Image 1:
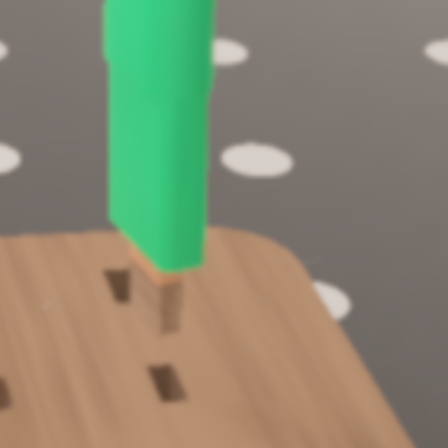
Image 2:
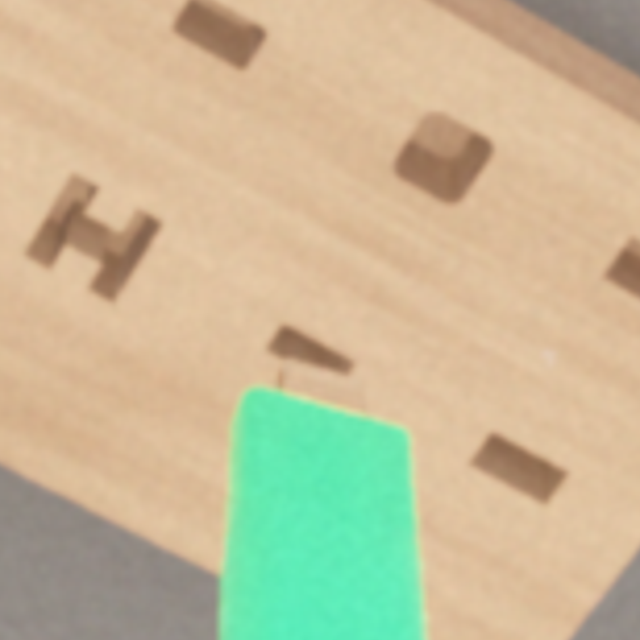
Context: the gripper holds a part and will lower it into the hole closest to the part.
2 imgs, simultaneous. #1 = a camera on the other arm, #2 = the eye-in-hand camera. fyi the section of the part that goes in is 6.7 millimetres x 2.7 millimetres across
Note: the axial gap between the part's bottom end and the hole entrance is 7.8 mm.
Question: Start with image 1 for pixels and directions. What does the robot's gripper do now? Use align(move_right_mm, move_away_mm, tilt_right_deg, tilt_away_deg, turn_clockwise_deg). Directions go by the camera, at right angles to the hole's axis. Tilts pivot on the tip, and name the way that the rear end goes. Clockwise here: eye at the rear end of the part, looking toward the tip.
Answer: align(1.6, 0.5, 2, 1, 13)
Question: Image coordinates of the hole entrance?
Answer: (167, 383)
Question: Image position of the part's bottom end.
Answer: (155, 318)
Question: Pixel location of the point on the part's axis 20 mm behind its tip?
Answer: (157, 142)
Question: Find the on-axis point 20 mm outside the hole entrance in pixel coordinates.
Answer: (177, 210)
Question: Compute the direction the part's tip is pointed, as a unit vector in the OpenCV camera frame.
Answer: [0.04, 0.94, 0.35]
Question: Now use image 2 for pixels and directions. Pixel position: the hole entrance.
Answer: (310, 356)
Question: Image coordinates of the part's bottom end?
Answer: (320, 384)
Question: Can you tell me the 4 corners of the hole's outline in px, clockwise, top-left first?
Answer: (282, 321), (357, 362), (338, 390), (263, 350)
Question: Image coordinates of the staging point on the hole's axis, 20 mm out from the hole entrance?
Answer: (308, 476)
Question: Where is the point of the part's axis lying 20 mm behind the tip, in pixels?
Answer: (321, 500)
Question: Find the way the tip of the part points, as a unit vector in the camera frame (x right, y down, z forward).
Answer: [0.01, -0.52, 0.85]
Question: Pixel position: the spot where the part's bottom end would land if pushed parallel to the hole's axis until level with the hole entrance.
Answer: (320, 339)
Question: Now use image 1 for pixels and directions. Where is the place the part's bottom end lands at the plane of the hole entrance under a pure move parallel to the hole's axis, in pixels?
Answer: (151, 384)
